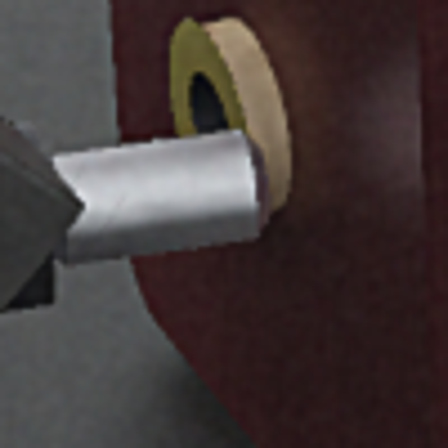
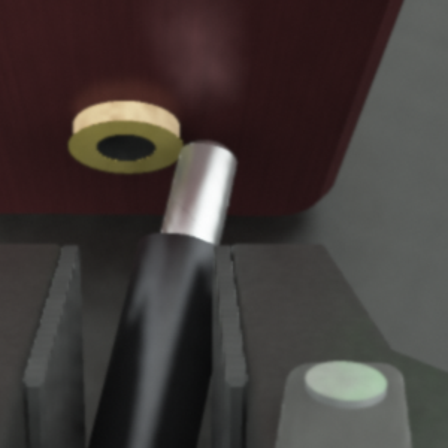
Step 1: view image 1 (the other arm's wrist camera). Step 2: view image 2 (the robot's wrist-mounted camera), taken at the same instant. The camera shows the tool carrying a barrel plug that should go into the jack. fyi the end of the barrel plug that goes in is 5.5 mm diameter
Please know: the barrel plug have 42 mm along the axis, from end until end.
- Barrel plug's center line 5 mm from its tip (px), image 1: (163, 196)
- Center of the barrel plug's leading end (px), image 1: (262, 182)
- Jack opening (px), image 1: (211, 125)
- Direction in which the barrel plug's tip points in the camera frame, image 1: [0.94, -0.12, 0.31]
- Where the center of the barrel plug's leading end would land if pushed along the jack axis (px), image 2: (209, 145)
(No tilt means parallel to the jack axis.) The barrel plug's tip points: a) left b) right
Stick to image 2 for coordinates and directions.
b
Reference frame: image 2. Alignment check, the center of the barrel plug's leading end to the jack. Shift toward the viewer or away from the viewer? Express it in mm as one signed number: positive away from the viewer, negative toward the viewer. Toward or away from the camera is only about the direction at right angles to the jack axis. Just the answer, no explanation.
0.6
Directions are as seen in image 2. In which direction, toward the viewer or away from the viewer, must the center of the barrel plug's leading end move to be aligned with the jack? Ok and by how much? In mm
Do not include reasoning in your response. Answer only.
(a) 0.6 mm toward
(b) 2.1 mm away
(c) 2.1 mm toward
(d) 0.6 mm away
d
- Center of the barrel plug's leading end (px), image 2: (210, 150)
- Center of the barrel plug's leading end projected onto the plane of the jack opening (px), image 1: (273, 179)
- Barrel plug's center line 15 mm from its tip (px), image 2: (177, 294)
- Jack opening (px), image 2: (126, 147)
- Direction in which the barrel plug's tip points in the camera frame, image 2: [0.21, -0.89, 0.40]
